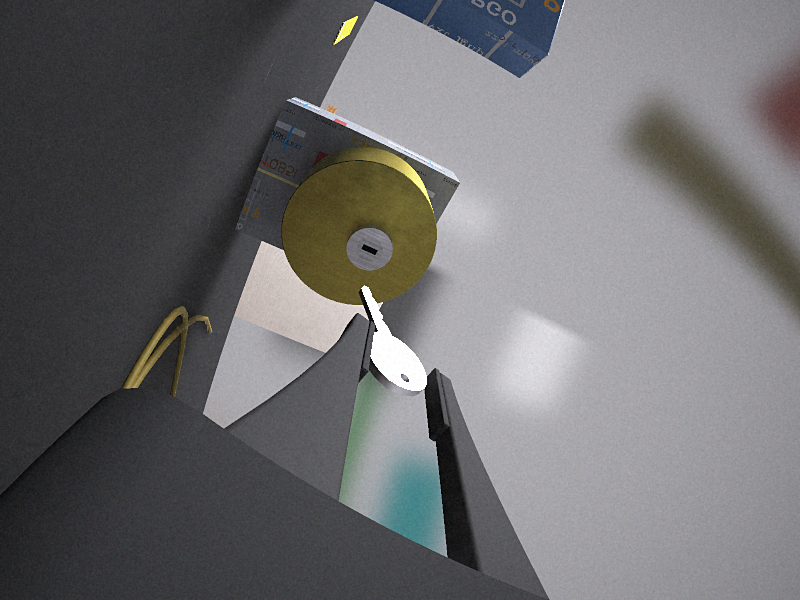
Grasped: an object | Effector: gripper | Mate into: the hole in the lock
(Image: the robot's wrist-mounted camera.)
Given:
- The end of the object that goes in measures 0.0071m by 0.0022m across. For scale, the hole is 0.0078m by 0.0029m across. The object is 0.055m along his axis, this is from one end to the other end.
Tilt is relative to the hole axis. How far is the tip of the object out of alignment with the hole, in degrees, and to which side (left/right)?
18 degrees, left

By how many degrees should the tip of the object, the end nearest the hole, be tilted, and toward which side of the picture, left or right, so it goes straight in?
18° to the right

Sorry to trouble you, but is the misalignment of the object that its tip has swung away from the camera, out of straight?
No

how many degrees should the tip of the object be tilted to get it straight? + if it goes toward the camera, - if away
-13°

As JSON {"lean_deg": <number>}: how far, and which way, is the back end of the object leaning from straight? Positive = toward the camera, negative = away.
{"lean_deg": -13}

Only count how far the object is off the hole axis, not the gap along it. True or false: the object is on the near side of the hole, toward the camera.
False

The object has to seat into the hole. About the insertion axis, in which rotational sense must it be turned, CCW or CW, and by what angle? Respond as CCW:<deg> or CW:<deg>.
CCW:11

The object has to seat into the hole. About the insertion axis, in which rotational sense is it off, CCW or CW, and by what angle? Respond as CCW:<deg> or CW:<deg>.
CW:11

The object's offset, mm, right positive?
-1.0 mm

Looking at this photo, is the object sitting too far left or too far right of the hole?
It's sitting too far left.
